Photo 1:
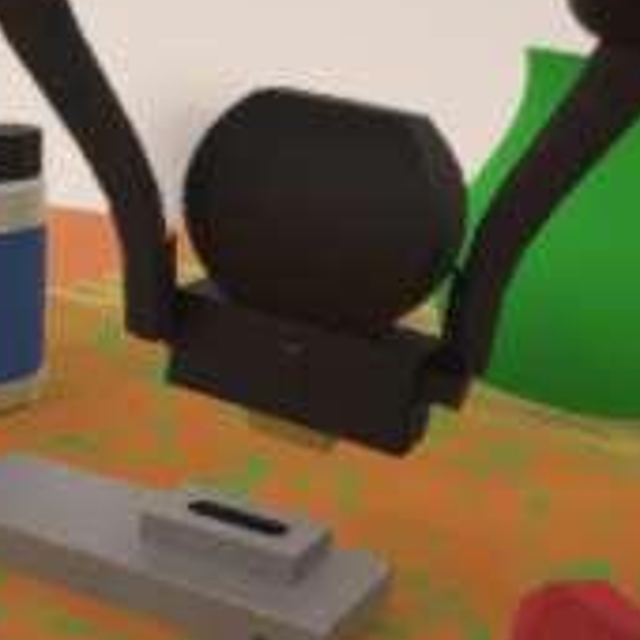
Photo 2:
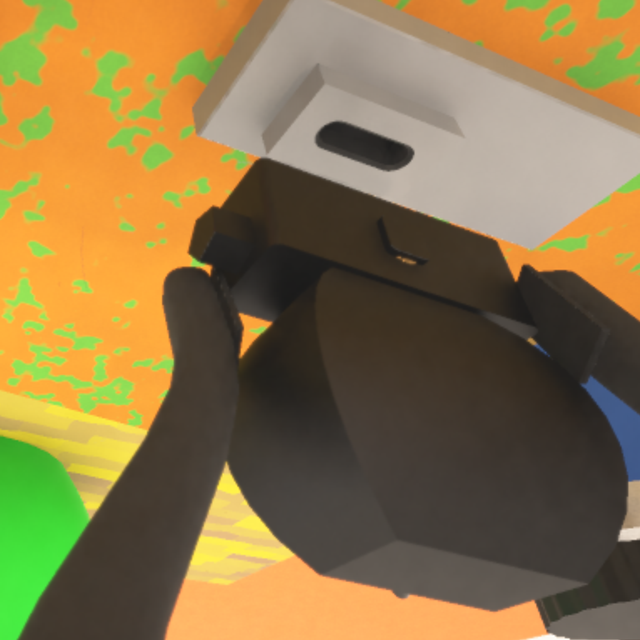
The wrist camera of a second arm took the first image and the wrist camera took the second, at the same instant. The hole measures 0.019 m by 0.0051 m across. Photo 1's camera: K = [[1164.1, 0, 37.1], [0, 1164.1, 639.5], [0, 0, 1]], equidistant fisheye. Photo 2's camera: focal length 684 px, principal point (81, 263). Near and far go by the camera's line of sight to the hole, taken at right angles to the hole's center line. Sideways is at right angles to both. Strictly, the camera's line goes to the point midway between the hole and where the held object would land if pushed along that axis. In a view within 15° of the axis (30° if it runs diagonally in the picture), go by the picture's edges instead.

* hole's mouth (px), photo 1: (237, 517)
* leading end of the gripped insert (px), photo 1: (289, 438)
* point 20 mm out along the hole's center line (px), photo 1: (247, 414)
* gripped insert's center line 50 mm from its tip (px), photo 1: (335, 156)
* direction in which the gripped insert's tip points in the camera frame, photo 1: [-0.07, 0.84, 0.54]
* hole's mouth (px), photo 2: (364, 147)
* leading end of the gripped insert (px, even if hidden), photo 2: (348, 206)
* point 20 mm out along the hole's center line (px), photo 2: (396, 226)
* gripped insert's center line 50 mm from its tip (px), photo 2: (428, 497)
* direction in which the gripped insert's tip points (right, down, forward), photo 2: [0.07, -0.75, 0.66]
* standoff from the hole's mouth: 16.9 mm
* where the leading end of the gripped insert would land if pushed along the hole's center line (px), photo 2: (325, 140)
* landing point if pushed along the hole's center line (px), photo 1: (279, 526)
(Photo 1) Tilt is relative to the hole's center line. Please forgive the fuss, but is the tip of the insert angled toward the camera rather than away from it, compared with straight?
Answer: No
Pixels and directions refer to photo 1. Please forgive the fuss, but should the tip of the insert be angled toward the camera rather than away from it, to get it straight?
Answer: Yes
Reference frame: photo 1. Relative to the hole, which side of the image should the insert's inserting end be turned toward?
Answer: Right
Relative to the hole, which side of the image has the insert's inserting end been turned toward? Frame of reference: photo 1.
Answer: Left
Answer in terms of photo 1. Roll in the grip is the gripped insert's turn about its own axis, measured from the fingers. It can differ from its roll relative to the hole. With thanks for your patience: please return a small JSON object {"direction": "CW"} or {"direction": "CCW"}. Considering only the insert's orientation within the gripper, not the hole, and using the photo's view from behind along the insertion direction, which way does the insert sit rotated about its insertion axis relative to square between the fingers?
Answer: {"direction": "CW"}
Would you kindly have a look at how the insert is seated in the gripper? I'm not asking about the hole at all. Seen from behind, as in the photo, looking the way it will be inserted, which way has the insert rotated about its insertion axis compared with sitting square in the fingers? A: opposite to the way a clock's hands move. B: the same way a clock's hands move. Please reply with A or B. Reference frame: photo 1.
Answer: B
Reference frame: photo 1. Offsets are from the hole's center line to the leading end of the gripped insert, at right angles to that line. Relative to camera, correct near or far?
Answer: Far
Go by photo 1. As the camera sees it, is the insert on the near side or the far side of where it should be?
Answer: the near side
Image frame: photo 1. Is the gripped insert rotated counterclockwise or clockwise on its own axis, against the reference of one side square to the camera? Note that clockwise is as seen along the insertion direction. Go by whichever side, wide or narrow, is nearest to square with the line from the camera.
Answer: clockwise
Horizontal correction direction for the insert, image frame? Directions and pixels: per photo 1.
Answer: left
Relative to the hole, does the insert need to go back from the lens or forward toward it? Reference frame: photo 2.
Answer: Back from the lens, 5.2 mm.
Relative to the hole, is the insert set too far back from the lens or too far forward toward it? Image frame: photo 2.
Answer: Too far forward toward the lens, 5.2 mm.
